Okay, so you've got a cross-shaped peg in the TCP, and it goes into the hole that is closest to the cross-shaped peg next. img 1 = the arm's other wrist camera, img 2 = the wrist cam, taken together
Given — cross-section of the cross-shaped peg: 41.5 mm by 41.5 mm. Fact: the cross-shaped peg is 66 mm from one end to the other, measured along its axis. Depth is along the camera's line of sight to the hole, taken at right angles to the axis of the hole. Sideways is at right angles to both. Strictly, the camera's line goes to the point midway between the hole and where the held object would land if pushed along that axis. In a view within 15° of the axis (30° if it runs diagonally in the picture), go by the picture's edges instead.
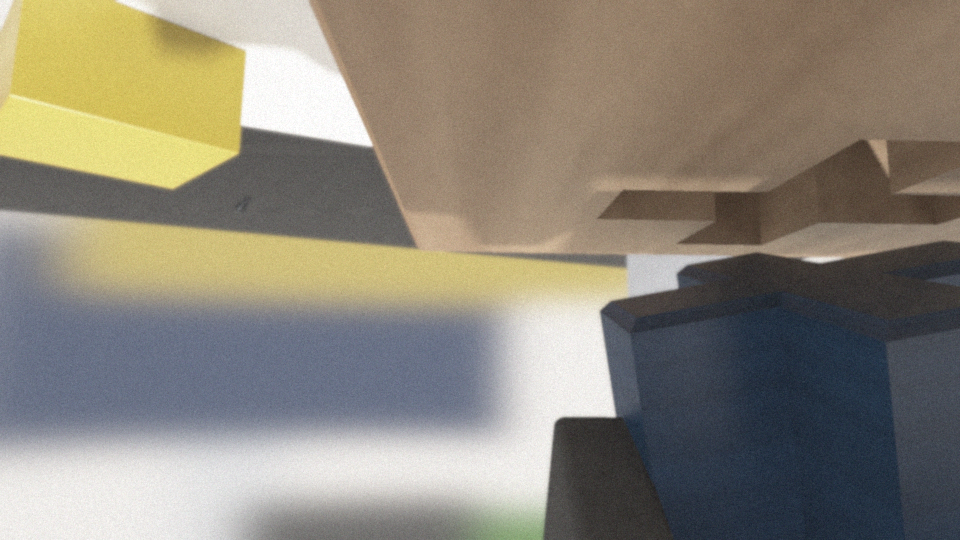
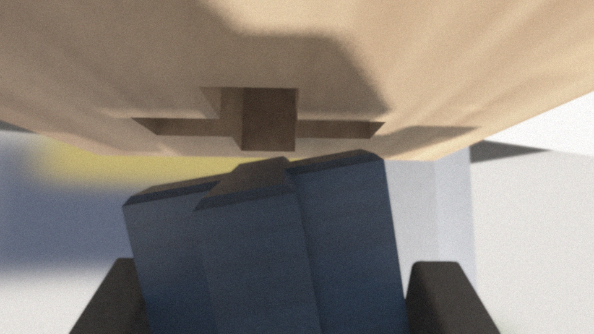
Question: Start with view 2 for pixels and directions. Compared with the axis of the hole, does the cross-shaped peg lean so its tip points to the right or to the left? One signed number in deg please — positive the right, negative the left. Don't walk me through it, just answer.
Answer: -12
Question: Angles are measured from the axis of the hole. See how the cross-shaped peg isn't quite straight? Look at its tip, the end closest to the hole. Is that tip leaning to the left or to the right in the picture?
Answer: Left
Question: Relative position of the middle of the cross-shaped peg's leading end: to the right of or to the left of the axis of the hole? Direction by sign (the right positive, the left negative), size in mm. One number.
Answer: -0.9
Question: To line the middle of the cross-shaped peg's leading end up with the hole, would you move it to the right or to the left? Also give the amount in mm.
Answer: right, 0.9 mm
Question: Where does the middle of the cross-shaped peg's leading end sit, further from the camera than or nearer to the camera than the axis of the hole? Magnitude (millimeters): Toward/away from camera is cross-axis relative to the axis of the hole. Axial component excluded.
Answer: nearer, 1.8 mm
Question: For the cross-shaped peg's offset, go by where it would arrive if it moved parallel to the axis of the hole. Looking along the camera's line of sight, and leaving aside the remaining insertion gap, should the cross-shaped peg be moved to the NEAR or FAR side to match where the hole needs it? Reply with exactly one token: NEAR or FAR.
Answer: FAR
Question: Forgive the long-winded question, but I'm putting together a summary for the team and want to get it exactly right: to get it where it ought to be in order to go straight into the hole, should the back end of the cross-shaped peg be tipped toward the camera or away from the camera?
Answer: Toward
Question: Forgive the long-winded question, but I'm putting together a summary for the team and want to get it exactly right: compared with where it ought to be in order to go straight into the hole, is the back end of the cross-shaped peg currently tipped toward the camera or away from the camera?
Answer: Away
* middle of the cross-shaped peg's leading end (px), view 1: [802, 275]
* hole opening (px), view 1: [795, 208]
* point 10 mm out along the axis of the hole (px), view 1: [801, 298]
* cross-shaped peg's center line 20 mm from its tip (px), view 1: [822, 452]
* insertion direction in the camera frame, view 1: [0.01, -0.99, 0.15]
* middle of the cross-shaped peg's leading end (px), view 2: [255, 170]
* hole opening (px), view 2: [261, 129]
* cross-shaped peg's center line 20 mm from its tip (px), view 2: [275, 280]
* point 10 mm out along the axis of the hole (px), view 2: [260, 184]
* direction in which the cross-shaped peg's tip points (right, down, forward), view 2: [-0.17, -0.98, -0.12]
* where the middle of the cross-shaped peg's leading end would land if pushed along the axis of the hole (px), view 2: [256, 126]
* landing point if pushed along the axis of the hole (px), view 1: [797, 204]
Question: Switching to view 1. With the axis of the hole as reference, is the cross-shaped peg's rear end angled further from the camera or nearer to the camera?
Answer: further
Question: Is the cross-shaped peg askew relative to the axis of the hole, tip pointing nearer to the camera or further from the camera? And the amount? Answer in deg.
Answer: nearer, 19 degrees
